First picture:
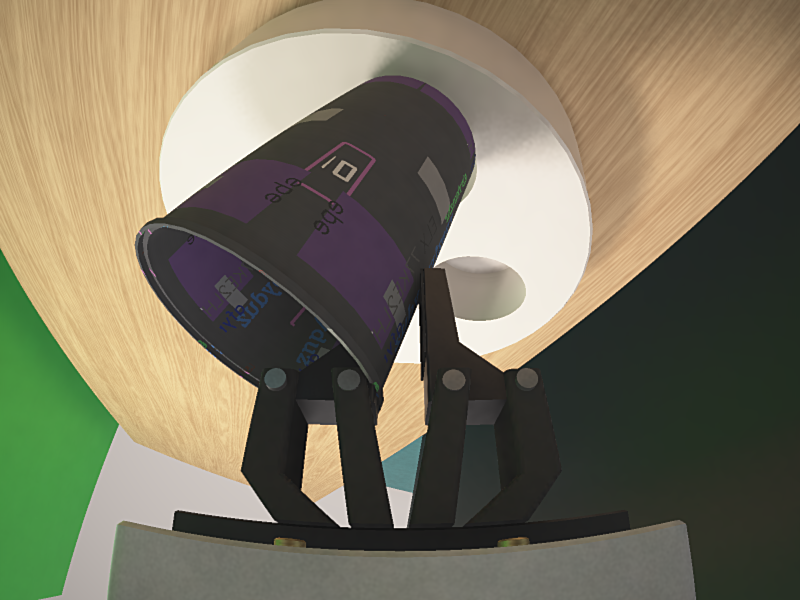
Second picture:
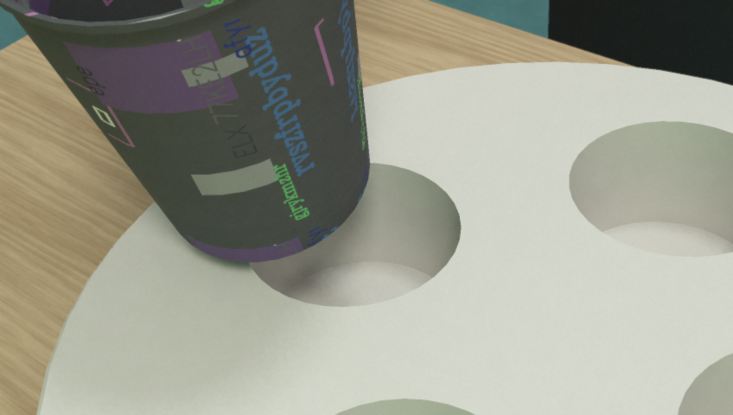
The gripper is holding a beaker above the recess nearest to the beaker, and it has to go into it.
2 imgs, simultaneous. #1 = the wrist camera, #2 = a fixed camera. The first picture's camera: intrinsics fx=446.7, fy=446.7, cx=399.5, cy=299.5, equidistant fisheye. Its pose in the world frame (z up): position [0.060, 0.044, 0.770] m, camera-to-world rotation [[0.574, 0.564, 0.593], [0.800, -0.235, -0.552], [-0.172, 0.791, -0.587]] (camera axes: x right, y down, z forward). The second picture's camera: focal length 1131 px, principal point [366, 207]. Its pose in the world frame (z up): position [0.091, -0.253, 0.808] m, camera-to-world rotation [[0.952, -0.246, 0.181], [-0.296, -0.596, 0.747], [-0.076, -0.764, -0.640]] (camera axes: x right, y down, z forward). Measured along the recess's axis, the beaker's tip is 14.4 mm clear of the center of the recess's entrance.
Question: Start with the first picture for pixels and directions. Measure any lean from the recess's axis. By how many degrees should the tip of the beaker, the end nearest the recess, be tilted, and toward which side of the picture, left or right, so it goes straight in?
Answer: 15.3° to the left
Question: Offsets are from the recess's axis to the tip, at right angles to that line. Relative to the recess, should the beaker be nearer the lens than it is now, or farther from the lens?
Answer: Farther
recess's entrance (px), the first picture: [410, 167]
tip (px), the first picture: [405, 142]
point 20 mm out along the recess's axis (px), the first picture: [402, 197]
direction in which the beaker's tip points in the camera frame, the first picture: [0.43, -0.72, 0.54]
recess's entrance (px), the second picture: [351, 229]
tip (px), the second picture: [266, 173]
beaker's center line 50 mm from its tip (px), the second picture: [212, 36]
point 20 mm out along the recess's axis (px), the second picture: [345, 167]
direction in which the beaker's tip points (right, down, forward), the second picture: [0.16, 0.57, 0.81]
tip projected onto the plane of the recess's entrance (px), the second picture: [273, 216]
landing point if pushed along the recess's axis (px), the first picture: [411, 122]
